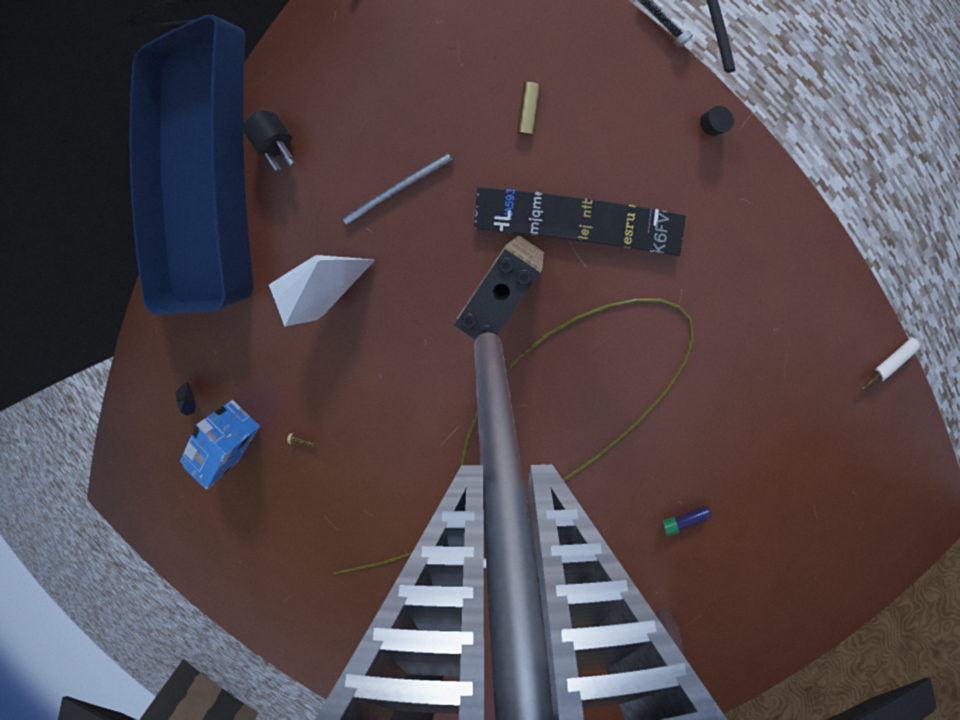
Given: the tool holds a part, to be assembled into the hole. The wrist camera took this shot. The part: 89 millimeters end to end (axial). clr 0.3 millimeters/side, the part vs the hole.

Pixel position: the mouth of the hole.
(501, 292)
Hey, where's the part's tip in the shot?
(487, 345)
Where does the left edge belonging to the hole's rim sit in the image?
(492, 291)
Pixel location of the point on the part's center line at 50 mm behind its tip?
(504, 499)
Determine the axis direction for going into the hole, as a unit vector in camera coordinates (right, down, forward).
[0.08, -0.24, 0.97]
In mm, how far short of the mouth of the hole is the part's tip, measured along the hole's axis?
Can't tell exactly when looking along the axis: about 72 to 92 mm. A side view would help.
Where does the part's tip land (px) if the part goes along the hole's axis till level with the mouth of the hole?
(501, 306)
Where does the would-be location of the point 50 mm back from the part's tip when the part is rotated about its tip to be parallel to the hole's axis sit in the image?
(462, 417)
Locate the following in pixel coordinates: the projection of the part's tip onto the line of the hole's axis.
(487, 319)
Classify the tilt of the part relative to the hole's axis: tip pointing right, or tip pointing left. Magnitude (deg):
Left, 7°
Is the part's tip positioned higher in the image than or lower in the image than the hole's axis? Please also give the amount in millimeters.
Lower, 6 mm
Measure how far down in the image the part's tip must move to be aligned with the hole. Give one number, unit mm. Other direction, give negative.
-6
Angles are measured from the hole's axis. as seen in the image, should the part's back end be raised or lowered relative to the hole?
it should be raised.
